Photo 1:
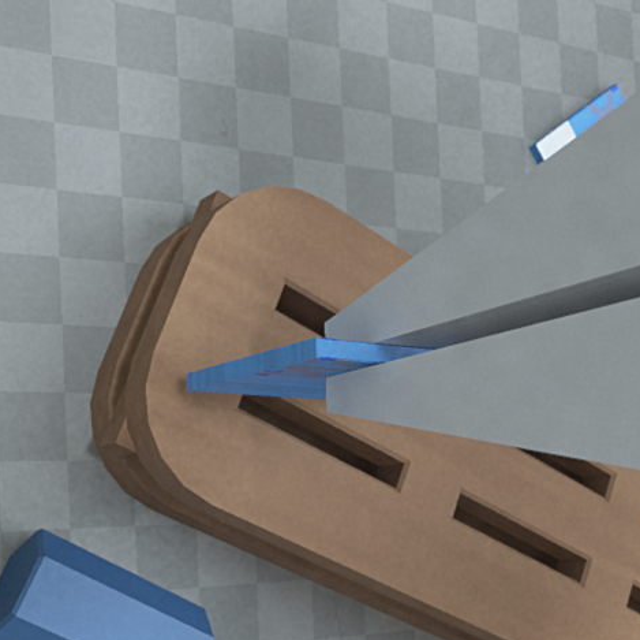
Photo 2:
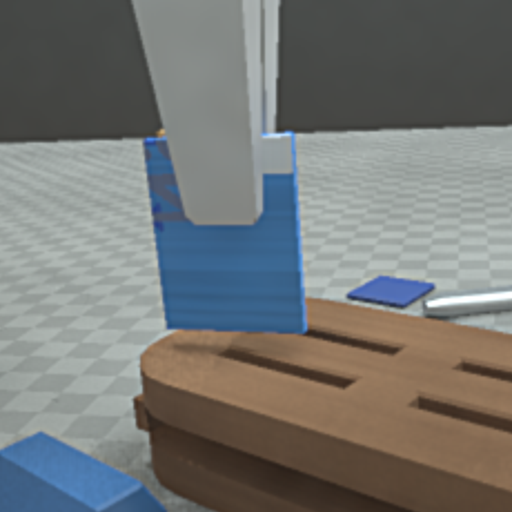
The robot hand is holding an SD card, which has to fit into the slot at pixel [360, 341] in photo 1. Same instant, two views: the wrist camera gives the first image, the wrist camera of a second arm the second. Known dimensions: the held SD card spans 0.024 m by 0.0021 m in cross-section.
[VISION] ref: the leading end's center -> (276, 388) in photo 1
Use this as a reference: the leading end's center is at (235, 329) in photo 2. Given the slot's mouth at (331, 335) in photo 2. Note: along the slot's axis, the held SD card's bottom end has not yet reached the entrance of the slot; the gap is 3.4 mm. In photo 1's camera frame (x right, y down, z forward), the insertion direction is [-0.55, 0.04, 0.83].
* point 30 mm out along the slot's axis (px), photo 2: (323, 160)
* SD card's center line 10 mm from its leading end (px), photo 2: (230, 272)
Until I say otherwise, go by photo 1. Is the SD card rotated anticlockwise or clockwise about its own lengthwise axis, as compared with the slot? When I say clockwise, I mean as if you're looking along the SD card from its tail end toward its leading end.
anticlockwise
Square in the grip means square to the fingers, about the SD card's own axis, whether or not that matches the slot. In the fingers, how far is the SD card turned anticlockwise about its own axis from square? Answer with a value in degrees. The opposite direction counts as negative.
-1
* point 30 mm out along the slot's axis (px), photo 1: (498, 303)
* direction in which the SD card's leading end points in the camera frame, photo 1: [-0.55, 0.03, 0.84]
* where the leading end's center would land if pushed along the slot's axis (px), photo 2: (237, 348)
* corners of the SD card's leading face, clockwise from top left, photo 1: (186, 373), (358, 385), (358, 401), (186, 390)
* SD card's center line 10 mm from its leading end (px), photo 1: (314, 379)
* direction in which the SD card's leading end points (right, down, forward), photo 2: [0.07, 0.94, 0.32]
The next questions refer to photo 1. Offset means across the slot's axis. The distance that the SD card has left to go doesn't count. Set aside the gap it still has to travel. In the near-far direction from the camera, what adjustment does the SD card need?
Move it farther from the camera.
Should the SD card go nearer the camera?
No
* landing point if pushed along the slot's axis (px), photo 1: (263, 391)
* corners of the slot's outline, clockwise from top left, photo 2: (266, 325), (279, 319), (403, 345), (391, 353)
